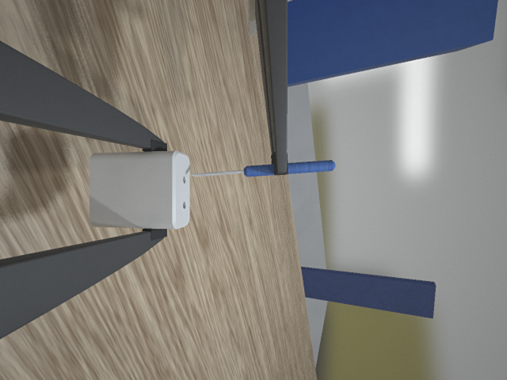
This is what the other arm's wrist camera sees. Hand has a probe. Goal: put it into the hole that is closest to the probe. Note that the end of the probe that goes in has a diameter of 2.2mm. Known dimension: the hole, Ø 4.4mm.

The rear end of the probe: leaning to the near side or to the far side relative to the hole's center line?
Far side
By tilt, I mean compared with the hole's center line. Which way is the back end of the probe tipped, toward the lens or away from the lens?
Away from the lens
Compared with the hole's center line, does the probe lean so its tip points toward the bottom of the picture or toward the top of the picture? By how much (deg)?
4° down
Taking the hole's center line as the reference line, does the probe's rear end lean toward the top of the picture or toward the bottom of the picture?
Up
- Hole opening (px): (184, 179)
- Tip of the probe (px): (191, 175)
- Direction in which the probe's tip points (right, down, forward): [-1.00, 0.07, -0.01]
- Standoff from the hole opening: 0.0046 m
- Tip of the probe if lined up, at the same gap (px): (191, 179)
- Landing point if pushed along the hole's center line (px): (184, 175)
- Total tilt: 10°
